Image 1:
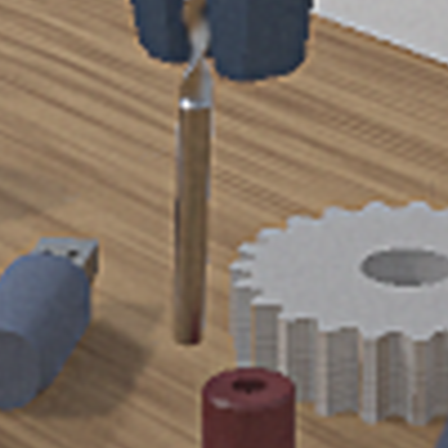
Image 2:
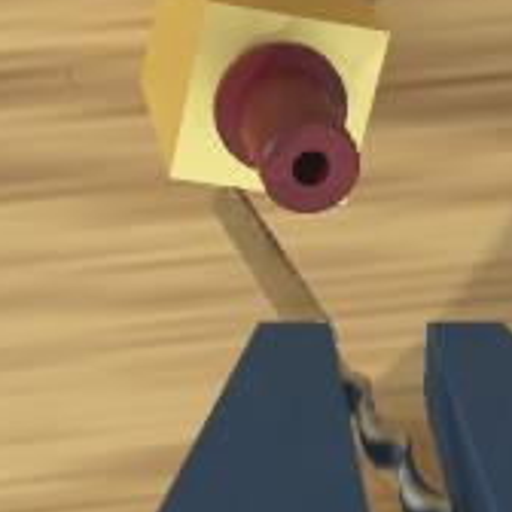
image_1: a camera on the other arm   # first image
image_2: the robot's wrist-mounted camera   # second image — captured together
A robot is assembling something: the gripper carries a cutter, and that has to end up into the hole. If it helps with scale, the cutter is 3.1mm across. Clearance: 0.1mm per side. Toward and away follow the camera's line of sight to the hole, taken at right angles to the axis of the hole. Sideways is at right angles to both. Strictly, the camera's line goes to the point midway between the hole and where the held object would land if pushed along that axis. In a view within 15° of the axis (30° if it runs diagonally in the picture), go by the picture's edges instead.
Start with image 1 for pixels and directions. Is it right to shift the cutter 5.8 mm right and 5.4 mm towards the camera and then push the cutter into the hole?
Not yet. Swing the cutter's back end 2.3° left and 7.0° away from the camera, pivoting on its leading end. Then make that move, and push it straight in.

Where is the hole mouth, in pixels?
[249, 385]

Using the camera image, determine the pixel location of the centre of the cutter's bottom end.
[188, 339]

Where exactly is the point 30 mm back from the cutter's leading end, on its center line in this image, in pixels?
[197, 58]

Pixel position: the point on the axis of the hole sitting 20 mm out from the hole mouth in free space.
[248, 188]

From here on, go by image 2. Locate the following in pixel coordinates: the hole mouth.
[311, 168]

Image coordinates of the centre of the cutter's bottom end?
[227, 200]

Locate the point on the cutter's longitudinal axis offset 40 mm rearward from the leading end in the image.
[384, 440]

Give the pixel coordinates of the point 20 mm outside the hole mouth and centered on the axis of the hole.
[358, 260]

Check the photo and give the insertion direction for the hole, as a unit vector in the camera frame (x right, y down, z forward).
[-0.12, -0.39, 0.91]

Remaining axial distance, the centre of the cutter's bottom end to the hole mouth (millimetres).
2.4 mm

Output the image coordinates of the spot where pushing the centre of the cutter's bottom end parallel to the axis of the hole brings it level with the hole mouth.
[224, 190]

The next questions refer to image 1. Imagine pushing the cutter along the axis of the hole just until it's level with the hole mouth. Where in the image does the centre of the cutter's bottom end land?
[188, 362]
